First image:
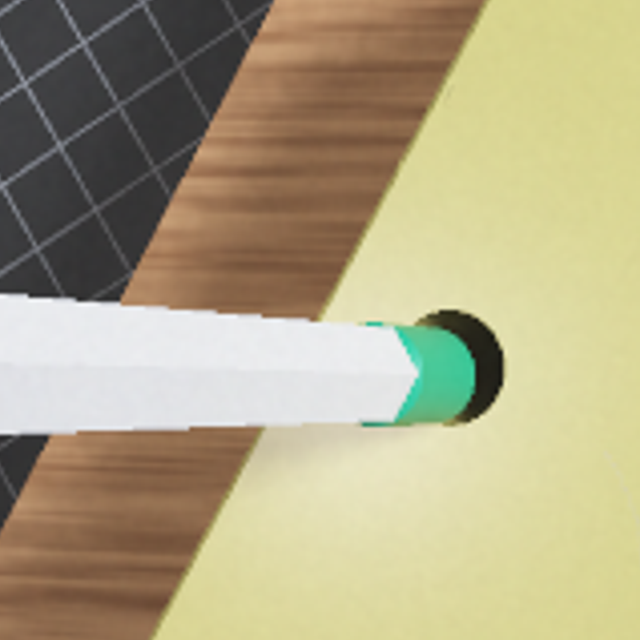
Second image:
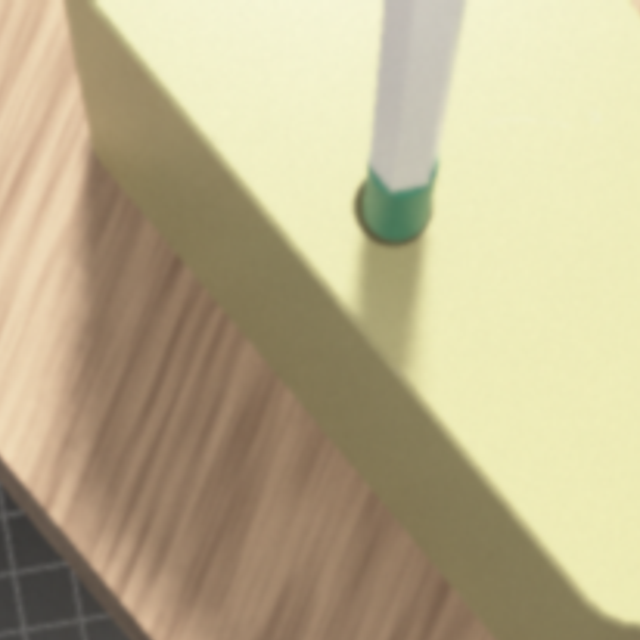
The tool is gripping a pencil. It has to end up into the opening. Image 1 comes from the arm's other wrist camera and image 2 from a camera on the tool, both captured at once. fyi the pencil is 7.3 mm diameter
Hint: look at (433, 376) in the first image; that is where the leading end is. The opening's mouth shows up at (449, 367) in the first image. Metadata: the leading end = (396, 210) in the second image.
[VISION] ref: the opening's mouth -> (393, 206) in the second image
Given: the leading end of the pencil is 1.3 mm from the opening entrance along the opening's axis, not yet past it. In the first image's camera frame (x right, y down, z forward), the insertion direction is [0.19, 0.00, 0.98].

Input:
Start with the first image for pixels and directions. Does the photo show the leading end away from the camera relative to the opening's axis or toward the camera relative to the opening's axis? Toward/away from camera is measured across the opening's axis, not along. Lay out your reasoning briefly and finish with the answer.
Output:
The first image: leading end at (433, 376), opening at (449, 367)
The second image: leading end at (396, 210), opening at (393, 206)
Let g be the gap along the axis, d the offset away from the first image's camera, and s the offset downward in the first image
s ≈ 0.5 mm
In the first image it looks 1.3 mm out along the axis: 0.32 g + 0.95 d = 1.3
In the second image it looks -0.3 mm out along the axis: 0.4 g - 0.92 d - 0.06 s = -0.3
Solving: g = 1.4 mm, d = 0.9 mm
Answer: away
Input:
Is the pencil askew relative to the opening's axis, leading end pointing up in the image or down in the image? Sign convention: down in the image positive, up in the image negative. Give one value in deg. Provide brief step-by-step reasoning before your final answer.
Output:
Leading end at (433, 376)
50 mm back along its center line: (94, 367)
If it were straight, that would be at (107, 404)
The difference has a component of 37.3 px up in the image
At about 19.51 px/mm, that's 37.3 / 19.51 = 1.9 mm
Its rear end leans asin(1.9 / 50) = 2° that way, so its leading end points down in the image
Answer: 2
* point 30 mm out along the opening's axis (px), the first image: (290, 380)
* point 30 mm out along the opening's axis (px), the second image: (424, 68)
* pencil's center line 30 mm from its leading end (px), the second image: (415, 72)
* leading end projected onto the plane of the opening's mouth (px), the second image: (395, 215)
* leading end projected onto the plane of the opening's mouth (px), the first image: (438, 375)
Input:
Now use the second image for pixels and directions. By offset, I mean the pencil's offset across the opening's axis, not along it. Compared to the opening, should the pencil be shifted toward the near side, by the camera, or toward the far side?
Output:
Toward the far side, 0.9 mm.
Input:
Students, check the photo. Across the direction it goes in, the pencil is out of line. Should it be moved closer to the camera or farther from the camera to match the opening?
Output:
Farther
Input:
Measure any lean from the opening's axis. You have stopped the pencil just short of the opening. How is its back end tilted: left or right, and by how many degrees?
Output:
Left, 2°
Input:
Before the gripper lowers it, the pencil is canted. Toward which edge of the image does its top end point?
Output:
Left
